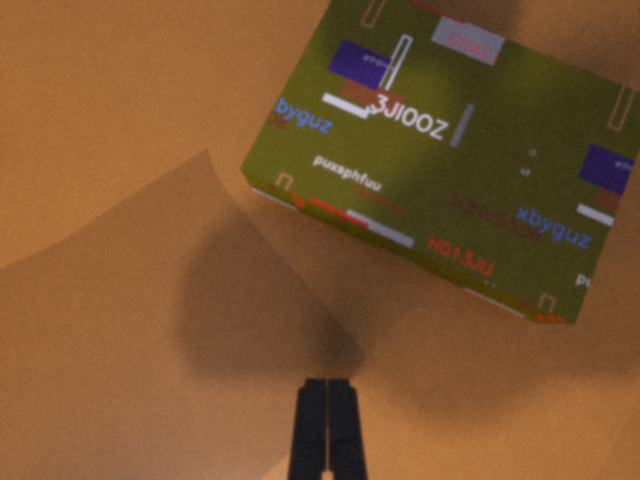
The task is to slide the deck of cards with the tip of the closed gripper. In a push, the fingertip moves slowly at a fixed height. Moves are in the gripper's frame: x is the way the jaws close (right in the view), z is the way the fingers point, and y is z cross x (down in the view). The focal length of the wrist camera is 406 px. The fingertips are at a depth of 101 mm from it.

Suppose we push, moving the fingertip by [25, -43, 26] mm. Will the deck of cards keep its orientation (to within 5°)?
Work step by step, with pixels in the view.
The push goes from [327, 393] to [418, 197].
In the view, it goes mostly up.
The center of mass is at [440, 147].
The push's line passes through the center of mass.
Pushing up, through the center of mass, slides it with almost no turn.
Answer: Yes.
